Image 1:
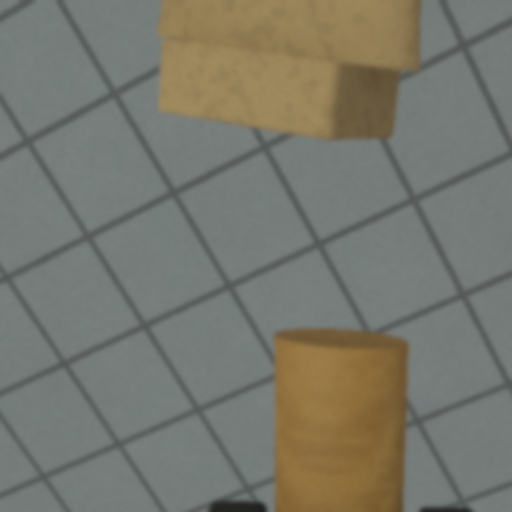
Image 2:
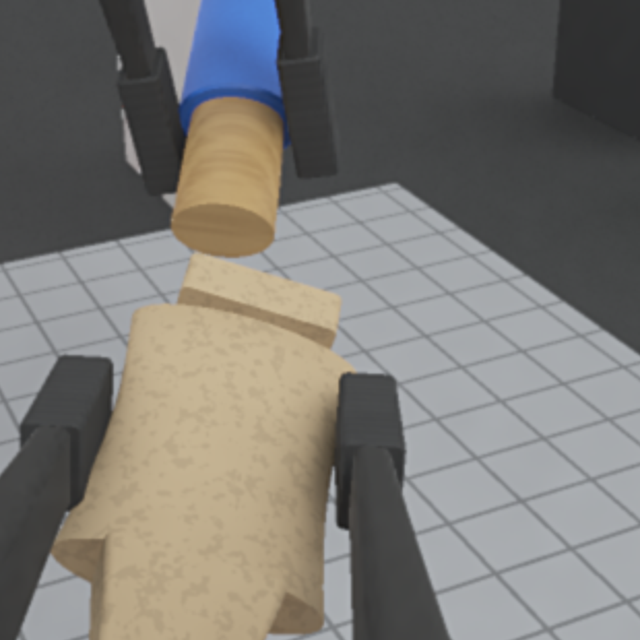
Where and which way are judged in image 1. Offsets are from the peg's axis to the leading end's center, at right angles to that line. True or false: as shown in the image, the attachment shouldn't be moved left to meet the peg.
True
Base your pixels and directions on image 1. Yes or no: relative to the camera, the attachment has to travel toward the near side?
No
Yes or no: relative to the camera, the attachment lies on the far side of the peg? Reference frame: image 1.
No
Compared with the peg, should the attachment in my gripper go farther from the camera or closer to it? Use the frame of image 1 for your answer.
It should go farther from the camera.
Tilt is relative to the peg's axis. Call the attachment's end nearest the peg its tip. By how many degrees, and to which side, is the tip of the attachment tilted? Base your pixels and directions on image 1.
5° to the left
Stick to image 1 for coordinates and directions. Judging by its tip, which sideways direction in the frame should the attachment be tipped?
Right
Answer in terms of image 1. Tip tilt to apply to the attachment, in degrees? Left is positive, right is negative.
-5°
